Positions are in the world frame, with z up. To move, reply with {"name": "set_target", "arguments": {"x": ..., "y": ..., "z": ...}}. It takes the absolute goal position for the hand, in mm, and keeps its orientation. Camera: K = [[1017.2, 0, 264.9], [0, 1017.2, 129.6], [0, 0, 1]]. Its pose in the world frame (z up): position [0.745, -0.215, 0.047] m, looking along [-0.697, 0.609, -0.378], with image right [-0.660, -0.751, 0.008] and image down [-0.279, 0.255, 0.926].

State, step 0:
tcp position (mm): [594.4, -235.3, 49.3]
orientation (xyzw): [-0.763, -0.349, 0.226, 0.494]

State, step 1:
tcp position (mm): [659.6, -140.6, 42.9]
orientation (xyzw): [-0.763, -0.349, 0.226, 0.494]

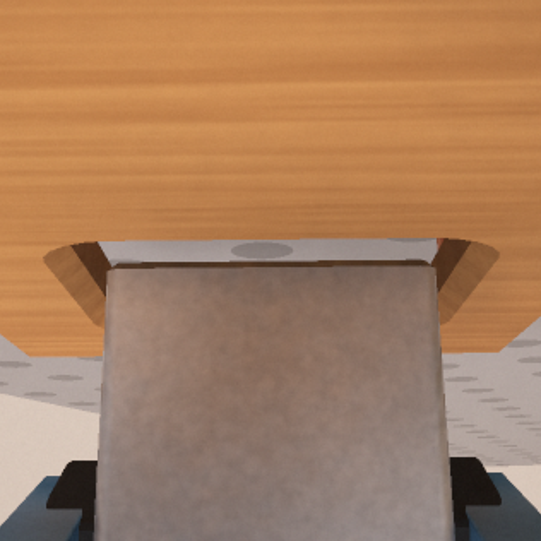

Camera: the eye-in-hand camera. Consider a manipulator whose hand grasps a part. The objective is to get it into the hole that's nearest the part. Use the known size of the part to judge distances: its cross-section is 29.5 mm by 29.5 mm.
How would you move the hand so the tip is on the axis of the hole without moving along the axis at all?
{"name": "set_target", "arguments": {"x": 659.6, "y": -140.6, "z": 42.9}}
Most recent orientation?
[-0.763, -0.349, 0.226, 0.494]
